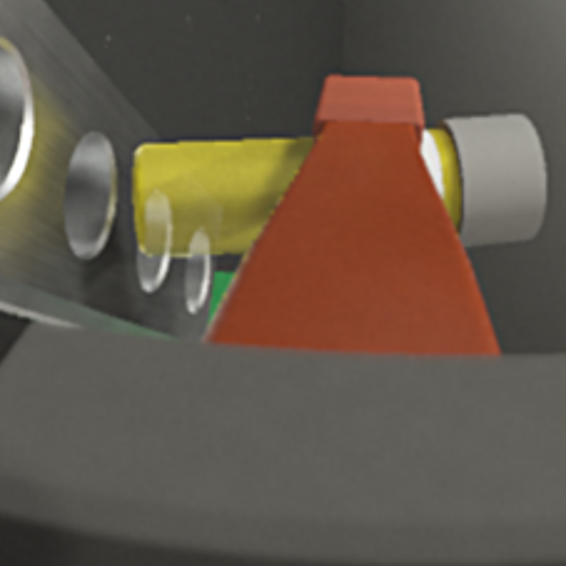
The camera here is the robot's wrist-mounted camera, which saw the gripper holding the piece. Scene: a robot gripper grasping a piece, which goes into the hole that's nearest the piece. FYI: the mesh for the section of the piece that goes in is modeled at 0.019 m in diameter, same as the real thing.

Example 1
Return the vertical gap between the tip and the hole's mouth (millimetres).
9.1 mm
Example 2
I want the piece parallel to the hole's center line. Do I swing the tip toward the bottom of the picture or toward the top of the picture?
Up
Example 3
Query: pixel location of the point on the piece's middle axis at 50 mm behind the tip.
(429, 185)
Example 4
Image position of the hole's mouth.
(92, 195)
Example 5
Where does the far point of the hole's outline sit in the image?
(114, 198)
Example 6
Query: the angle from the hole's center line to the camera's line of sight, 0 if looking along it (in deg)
66 deg
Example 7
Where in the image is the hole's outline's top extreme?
(97, 136)
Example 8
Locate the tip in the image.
(140, 200)
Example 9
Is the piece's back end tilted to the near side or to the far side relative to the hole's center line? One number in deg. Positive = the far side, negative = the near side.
13
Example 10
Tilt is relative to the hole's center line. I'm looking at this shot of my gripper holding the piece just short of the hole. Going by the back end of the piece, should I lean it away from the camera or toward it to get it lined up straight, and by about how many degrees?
Toward the camera, 13°
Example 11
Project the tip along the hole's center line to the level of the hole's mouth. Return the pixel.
(91, 195)
